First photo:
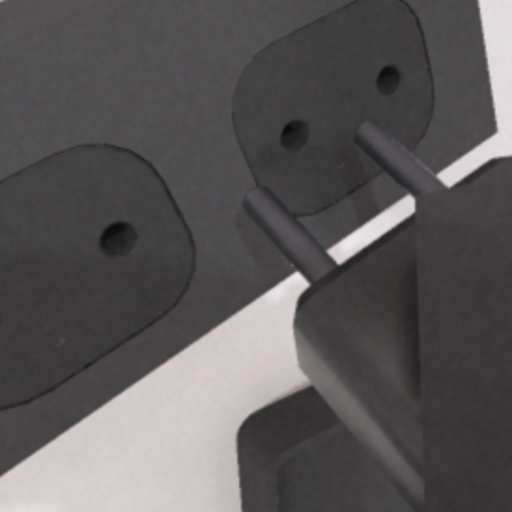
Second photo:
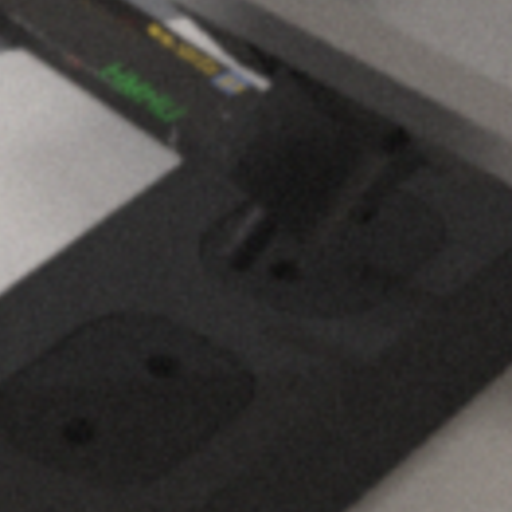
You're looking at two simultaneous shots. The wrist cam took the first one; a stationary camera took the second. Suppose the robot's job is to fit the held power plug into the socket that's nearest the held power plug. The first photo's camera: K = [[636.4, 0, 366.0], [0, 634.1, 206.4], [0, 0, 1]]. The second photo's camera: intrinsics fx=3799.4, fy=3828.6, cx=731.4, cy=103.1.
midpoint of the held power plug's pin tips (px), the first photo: [310, 161]
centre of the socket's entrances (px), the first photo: [344, 108]
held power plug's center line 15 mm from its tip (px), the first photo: [380, 232]
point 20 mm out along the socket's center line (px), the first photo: [430, 141]
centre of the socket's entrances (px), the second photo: [323, 240]
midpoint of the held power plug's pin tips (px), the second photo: [275, 230]
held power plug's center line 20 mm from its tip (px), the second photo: [332, 153]
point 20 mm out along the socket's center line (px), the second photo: [333, 131]
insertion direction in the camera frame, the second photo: [-0.14, 0.82, 0.56]
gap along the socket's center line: 8.8 mm
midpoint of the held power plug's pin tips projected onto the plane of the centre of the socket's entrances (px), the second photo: [271, 278]
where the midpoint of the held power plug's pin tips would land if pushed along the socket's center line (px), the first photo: [278, 144]
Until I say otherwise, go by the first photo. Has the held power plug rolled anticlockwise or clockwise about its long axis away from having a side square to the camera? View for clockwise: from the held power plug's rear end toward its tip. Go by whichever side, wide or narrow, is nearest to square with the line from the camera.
clockwise
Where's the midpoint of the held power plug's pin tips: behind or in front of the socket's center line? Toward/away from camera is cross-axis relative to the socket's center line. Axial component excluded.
in front
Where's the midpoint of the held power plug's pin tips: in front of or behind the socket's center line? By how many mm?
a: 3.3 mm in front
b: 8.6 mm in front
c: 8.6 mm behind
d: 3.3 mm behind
b
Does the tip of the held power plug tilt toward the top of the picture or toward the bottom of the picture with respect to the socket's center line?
up
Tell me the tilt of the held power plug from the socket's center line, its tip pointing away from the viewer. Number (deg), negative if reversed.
-19
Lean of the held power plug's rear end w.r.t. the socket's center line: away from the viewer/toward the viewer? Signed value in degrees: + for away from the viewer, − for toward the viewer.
19
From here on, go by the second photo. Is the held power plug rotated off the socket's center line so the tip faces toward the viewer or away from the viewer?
away
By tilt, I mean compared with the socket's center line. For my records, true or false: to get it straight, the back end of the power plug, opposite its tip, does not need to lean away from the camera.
False
